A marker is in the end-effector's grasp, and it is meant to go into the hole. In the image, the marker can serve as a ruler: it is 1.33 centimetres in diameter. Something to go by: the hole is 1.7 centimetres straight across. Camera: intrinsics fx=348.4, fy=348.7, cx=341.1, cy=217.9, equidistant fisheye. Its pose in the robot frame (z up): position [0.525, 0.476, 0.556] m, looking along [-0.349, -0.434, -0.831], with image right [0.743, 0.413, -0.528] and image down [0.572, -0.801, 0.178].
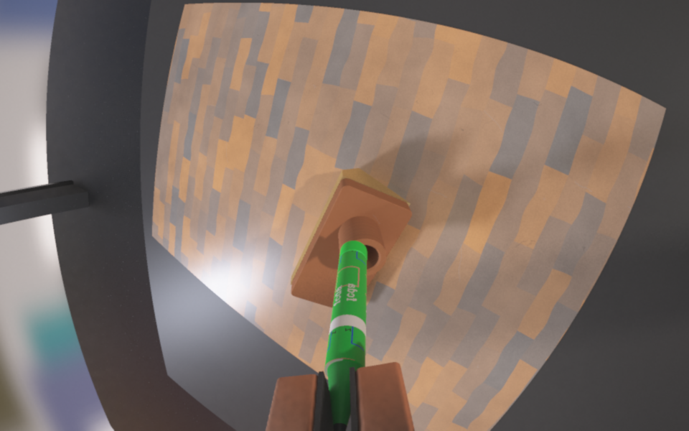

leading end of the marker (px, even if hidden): (353, 251)
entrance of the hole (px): (363, 258)
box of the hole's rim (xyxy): [348, 245, 378, 271]
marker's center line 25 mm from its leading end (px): (351, 280)
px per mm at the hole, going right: 1.8
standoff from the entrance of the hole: 9.7 mm
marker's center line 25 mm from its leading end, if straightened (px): (357, 283)
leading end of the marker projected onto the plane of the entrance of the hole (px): (352, 240)

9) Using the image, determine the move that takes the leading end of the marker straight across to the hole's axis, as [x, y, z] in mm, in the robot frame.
[8.5, -8.5, -6.7]

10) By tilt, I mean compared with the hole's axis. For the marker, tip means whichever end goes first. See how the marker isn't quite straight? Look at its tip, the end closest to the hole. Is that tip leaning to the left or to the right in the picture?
Right

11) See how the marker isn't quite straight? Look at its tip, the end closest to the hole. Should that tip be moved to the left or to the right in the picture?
Left

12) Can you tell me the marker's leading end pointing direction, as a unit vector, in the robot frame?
[-0.51, -0.01, -0.86]

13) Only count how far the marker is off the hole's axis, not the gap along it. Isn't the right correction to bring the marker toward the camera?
No

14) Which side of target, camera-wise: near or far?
Near.

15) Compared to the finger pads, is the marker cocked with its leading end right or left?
right

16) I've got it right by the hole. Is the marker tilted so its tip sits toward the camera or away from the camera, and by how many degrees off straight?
Tip away from the camera, 4°
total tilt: 7°
